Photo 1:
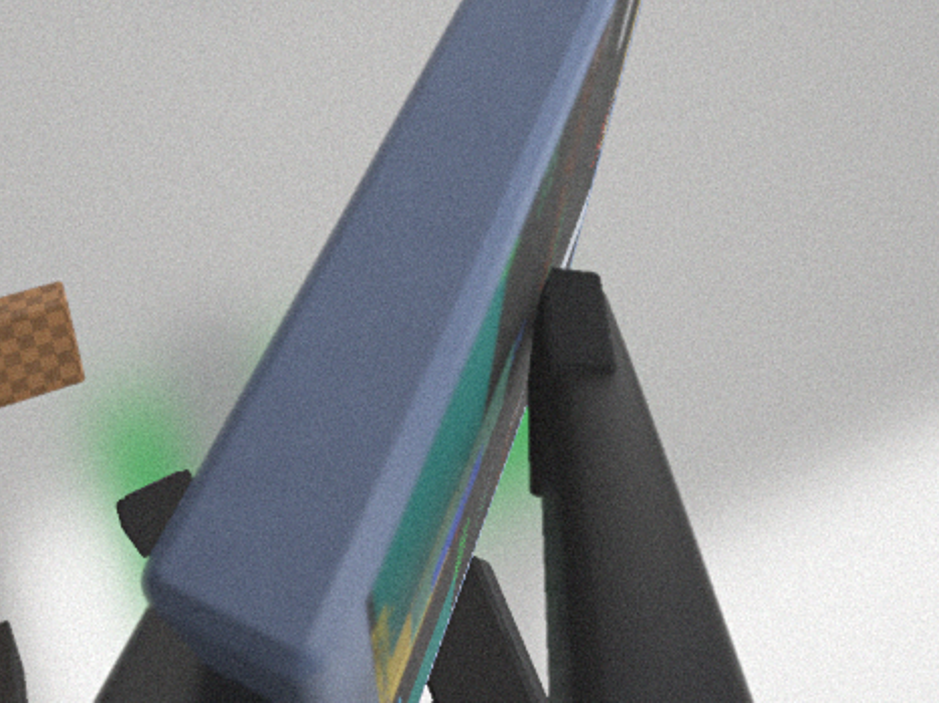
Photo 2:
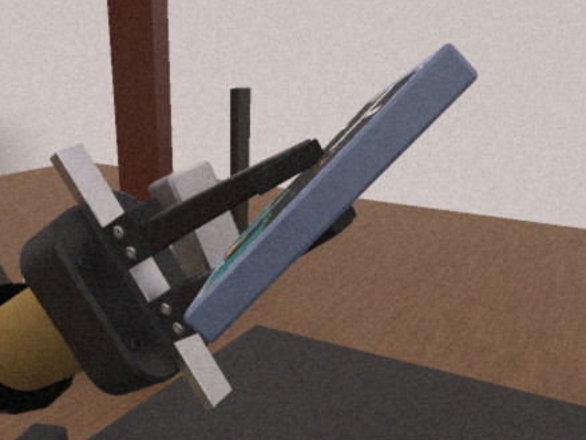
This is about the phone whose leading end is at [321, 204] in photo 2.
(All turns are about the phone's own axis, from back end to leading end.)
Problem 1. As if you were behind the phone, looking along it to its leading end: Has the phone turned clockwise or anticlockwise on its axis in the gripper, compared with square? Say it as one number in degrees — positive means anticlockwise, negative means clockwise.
-16
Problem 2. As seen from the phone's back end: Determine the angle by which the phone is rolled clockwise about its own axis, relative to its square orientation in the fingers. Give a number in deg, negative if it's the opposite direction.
+16
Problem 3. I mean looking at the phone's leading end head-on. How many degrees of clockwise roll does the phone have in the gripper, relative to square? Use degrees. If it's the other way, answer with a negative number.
-16
